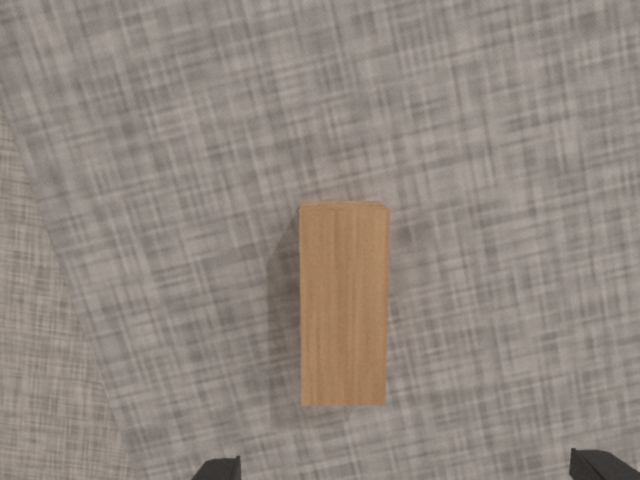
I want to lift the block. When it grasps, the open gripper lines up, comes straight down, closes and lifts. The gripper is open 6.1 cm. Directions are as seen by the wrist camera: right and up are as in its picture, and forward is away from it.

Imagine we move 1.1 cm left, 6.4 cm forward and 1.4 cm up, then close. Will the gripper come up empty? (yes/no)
no
